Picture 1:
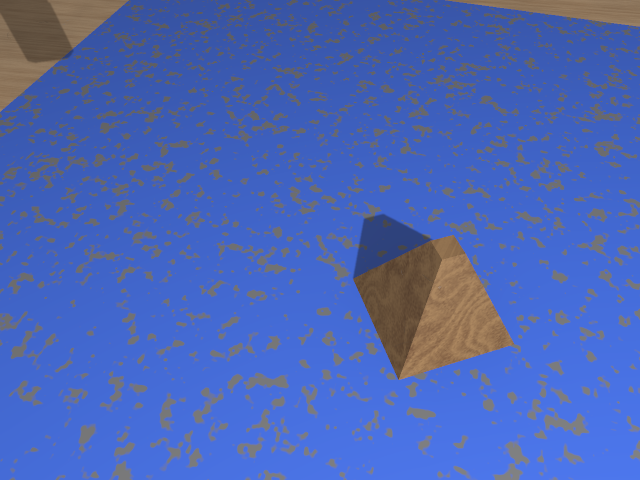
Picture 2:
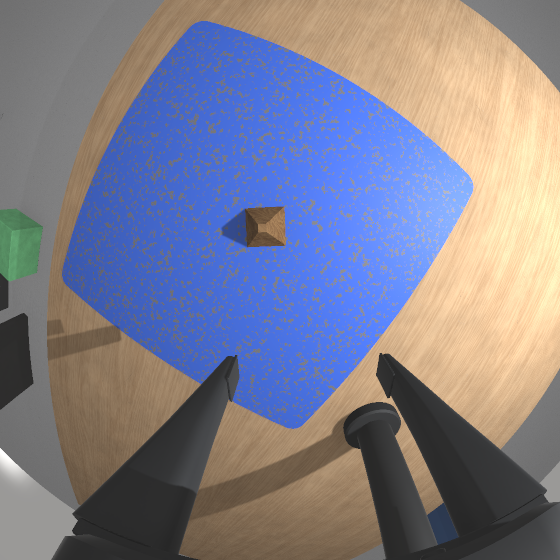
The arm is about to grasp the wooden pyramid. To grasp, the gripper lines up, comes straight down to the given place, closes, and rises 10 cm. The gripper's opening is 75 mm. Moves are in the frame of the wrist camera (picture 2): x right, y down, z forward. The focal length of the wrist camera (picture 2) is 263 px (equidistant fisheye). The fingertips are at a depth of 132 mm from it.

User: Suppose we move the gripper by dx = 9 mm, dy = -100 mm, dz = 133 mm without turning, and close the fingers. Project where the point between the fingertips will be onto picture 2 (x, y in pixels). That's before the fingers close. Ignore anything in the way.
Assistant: (304, 227)

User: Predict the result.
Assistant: A finger hits the wooden pyramid on the way in.

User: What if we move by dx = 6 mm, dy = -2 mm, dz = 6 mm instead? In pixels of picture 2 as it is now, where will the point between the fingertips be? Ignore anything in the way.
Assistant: (318, 360)

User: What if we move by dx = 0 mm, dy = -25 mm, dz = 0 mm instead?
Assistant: (311, 320)
